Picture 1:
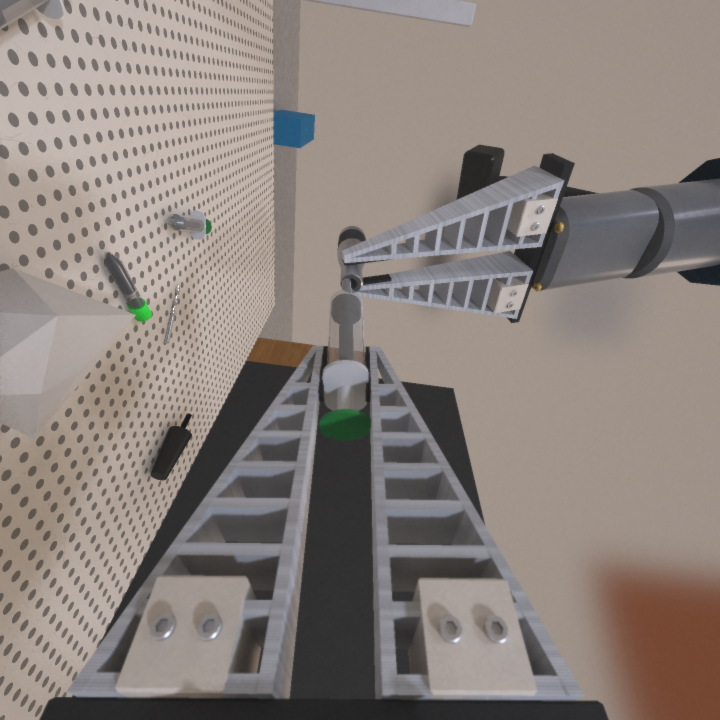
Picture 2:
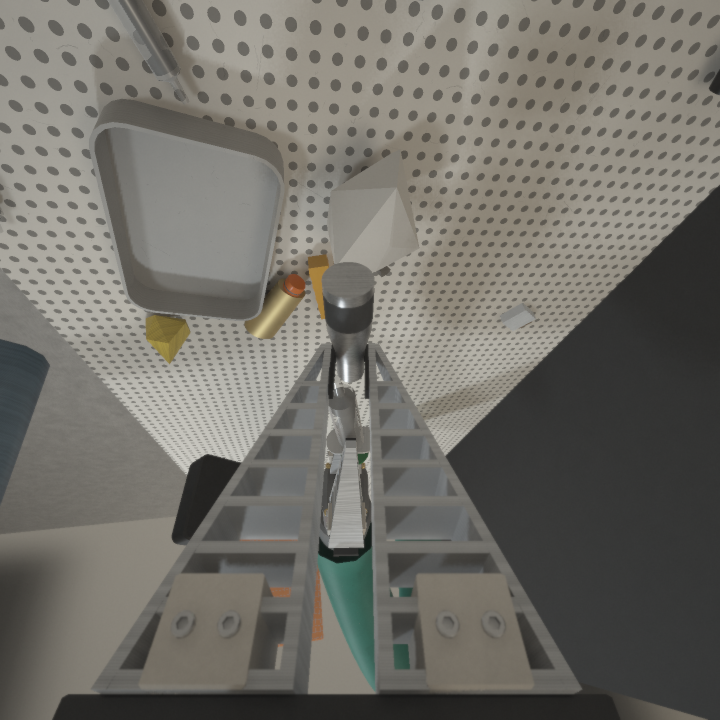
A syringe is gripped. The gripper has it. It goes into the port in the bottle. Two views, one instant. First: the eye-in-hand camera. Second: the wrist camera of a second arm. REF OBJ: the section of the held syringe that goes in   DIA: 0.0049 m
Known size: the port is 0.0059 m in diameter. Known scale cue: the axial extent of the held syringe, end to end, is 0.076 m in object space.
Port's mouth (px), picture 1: (351, 284)
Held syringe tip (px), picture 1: (346, 281)
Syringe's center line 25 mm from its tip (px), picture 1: (346, 319)
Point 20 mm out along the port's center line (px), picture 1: (350, 307)
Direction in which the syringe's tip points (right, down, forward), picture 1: [-0.02, -0.75, 0.66]
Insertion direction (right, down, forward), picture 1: [0.00, -0.68, 0.73]
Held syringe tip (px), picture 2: (335, 379)
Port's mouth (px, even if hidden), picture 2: (350, 371)
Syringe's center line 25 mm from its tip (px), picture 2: (343, 408)
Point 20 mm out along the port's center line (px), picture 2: (351, 397)
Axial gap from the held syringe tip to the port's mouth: 8.4 mm
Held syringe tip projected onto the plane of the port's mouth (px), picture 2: (335, 367)
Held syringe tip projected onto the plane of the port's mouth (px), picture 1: (346, 272)
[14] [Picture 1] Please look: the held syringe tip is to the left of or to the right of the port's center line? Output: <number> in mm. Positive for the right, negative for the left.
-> -2.3
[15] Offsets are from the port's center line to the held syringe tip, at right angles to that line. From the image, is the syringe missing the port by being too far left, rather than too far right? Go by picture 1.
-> Yes
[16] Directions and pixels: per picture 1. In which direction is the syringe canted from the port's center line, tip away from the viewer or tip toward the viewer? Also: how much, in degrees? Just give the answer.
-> 6° toward
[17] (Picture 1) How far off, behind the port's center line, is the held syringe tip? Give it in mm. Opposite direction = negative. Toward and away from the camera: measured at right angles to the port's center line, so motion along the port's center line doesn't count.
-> -6.1
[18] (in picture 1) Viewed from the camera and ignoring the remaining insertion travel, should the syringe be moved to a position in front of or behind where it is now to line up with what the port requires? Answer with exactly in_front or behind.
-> behind
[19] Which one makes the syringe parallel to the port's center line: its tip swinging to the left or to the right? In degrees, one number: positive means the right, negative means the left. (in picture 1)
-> 1
